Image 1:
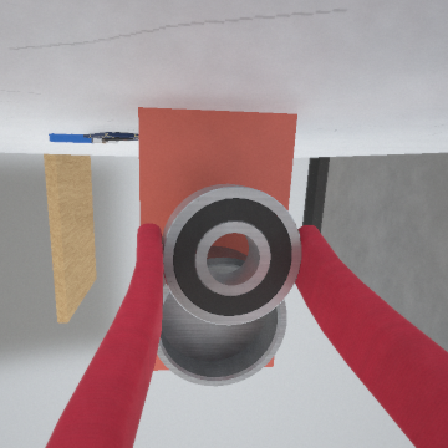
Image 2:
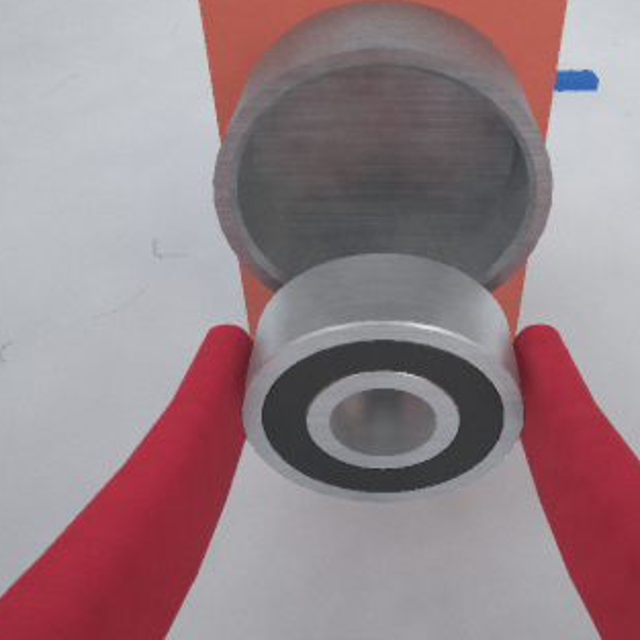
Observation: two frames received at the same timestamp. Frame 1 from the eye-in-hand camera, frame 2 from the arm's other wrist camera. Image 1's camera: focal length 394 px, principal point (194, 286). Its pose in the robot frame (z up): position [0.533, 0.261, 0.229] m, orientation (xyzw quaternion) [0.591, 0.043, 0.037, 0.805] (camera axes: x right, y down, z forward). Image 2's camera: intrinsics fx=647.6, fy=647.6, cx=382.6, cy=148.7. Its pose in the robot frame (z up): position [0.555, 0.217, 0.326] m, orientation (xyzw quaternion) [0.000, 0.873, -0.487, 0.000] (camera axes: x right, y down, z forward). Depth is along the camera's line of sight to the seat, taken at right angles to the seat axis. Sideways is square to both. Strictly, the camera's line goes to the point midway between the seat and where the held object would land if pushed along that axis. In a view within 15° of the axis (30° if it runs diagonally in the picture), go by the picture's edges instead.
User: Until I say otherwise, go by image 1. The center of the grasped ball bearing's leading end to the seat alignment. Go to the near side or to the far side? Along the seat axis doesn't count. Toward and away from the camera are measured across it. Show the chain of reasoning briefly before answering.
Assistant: Image 1: leading end at (224, 249), seat at (219, 325)
Image 2: leading end at (383, 350), seat at (382, 204)
Let g be the gap along the axis, d the offset away from image 1's camera, and s the offset to the right in image 1
s ≈ 12.5 mm
In image 1 it looks -18.9 mm out along the axis: 0.43 g + 0.9 d - 0.11 s = -18.9
In image 2 it looks 20.9 mm out along the axis: 0.6 g - 0.69 d + 0.41 s = 20.9
Solving: g = 2.5 mm, d = -20.7 mm
Answer: Far side
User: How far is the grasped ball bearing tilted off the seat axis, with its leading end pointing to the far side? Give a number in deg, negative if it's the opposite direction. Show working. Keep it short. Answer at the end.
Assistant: If it were straight, the grasped ball bearing would be seen about 16° from end-on
It's seen about 16° from end-on
Its tail end leans 16 - 16 = 0°
Answer: 0
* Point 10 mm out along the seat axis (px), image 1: (225, 338)
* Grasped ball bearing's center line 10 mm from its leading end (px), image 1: (231, 258)
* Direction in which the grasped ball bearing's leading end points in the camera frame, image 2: [0.00, -0.53, 0.85]
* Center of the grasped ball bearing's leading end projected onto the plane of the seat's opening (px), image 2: (383, 337)
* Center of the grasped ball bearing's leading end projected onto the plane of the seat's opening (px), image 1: (223, 248)
